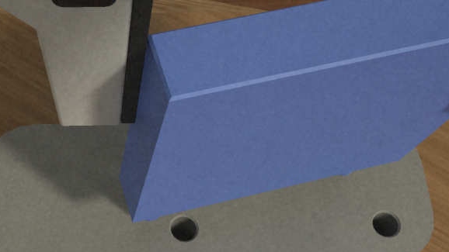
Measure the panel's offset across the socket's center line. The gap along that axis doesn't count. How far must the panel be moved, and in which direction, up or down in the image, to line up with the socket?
7.3 mm down
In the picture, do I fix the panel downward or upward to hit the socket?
Fix it downward in the picture.
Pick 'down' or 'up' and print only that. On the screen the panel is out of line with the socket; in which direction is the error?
up
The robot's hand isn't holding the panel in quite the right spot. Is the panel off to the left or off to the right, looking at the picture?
It's off to the left.
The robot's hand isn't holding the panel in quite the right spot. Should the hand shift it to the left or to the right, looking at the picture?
It should shift it to the right.
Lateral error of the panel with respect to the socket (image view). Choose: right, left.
Left
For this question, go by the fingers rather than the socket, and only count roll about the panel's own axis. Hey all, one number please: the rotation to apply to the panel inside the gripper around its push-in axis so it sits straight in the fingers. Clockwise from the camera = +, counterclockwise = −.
12.9°
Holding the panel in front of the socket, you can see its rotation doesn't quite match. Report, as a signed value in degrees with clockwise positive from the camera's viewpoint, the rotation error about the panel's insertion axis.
-12.9 degrees
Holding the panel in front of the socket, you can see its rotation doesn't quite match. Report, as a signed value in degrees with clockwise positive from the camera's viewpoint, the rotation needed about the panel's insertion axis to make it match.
+12.9 degrees
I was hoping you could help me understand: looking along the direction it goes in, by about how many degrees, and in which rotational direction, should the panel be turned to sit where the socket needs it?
12.9° clockwise
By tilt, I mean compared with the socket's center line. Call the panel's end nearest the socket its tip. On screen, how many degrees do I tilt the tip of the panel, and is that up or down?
1.7°, down
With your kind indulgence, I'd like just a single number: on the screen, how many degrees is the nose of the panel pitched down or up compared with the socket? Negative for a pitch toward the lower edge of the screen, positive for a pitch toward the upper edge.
+1.7°
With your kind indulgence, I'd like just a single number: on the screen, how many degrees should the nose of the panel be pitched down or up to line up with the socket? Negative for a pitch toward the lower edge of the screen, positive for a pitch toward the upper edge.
-1.7°
